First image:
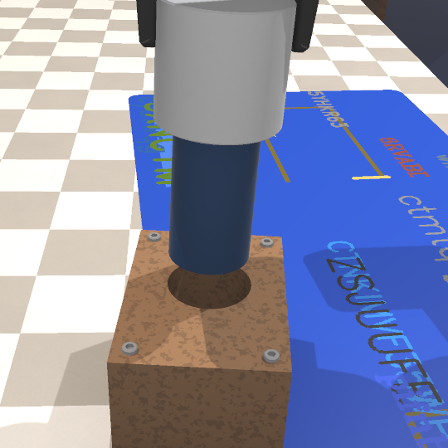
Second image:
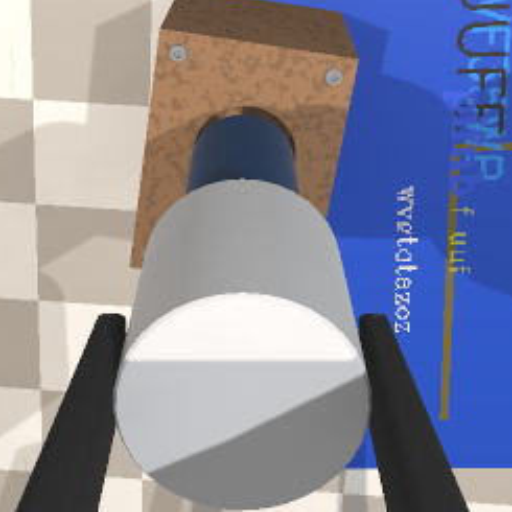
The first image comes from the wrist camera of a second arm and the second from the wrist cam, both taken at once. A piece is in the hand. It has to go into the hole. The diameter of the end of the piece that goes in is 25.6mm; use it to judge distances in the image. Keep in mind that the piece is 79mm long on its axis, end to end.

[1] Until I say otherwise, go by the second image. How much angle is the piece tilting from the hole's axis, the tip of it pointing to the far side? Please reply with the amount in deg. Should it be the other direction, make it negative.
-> 1

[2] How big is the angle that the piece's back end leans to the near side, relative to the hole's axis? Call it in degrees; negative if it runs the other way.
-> 1

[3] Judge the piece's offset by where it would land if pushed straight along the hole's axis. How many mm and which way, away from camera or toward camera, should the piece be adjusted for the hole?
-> 2.6 mm away from the camera.

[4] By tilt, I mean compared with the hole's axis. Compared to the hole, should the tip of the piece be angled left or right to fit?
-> Right.

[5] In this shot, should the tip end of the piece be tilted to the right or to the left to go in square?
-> It should be tilted to the right.

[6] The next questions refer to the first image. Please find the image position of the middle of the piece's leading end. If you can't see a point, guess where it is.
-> (208, 252)

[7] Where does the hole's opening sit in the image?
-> (209, 283)

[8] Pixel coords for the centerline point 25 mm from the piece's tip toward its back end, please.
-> (213, 181)

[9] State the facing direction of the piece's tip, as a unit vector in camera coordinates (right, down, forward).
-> [-0.06, 0.87, 0.49]

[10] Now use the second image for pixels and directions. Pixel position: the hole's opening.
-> (244, 153)

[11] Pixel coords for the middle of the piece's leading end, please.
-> (242, 162)

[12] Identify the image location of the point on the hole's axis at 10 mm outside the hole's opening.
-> (243, 171)

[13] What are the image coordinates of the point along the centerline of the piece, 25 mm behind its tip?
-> (242, 214)

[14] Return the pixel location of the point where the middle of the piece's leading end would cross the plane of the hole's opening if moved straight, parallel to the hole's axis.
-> (243, 144)

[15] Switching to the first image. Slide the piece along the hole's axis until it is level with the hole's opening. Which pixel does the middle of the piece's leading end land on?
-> (207, 278)
